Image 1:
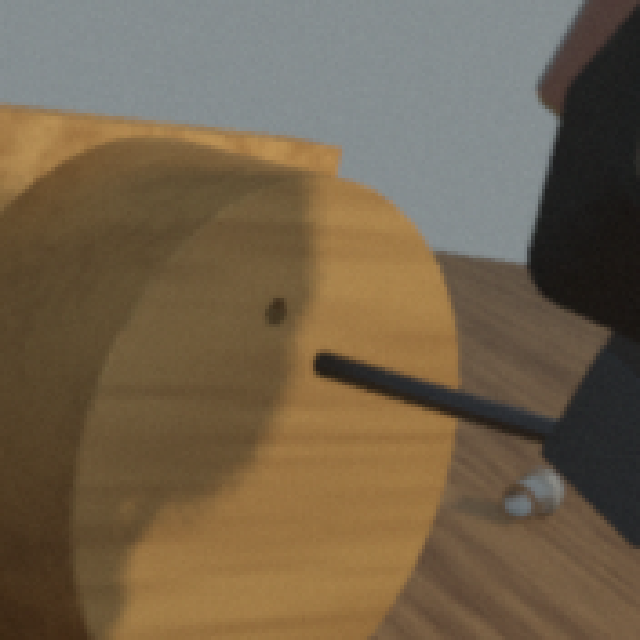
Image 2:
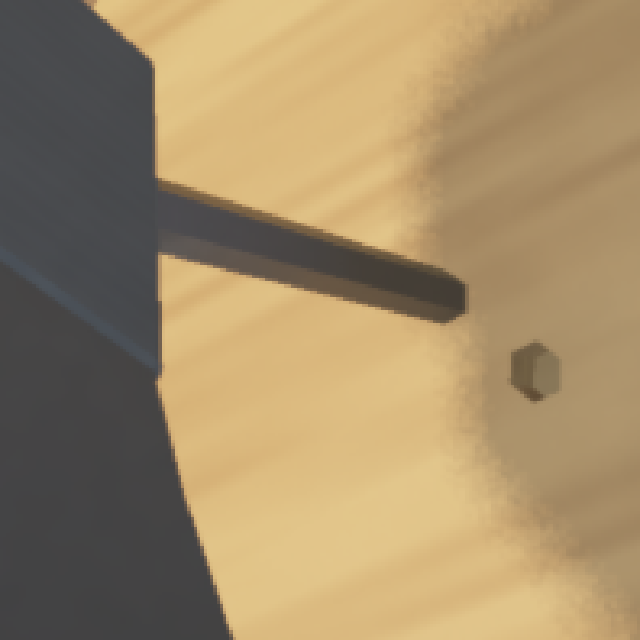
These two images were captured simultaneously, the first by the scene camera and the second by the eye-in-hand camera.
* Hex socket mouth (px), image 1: (276, 312)
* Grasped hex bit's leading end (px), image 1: (319, 362)
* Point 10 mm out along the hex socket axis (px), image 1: (329, 327)
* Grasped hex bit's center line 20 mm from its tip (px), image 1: (431, 396)
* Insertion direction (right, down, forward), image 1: [-0.78, -0.11, 0.62]
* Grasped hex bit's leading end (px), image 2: (446, 297)
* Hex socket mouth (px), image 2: (535, 371)
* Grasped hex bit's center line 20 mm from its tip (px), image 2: (303, 256)
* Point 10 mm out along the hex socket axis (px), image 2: (479, 359)
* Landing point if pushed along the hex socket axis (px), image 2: (494, 311)
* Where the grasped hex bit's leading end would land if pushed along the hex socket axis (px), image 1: (274, 349)
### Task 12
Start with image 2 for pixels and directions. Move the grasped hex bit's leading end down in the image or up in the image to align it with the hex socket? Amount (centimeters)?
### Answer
0.35 cm down
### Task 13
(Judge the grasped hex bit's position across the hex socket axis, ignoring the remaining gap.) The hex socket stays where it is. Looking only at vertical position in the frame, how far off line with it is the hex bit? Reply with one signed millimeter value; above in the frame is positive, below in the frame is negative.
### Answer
+3.5 mm
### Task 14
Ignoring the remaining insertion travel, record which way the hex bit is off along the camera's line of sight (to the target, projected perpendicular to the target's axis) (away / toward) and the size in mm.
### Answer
Away, 3.8 mm
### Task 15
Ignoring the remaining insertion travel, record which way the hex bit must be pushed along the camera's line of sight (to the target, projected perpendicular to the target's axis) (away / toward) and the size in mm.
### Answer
Toward, 3.8 mm
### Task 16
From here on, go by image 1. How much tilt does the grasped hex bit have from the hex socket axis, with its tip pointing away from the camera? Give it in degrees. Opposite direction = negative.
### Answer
0
